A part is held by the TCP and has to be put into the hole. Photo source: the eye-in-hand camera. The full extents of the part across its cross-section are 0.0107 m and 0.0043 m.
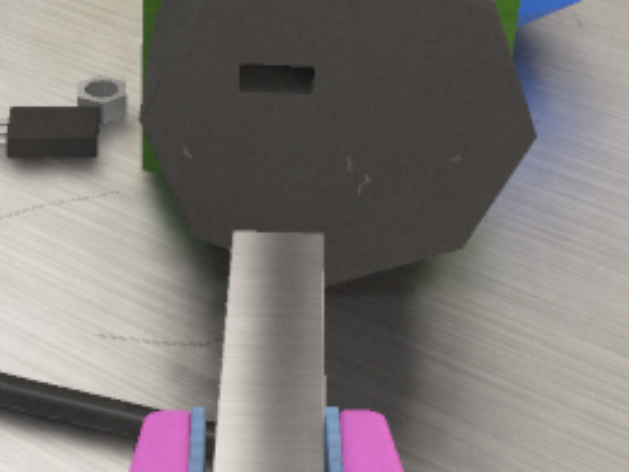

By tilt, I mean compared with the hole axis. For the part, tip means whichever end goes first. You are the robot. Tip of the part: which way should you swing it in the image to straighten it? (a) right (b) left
b
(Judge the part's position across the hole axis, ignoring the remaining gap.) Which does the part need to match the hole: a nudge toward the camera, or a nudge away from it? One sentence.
It needs a nudge away from the camera.
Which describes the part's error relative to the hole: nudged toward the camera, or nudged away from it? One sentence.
It's nudged toward the camera.
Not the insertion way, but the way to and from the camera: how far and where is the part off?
2.5 mm too close to the camera
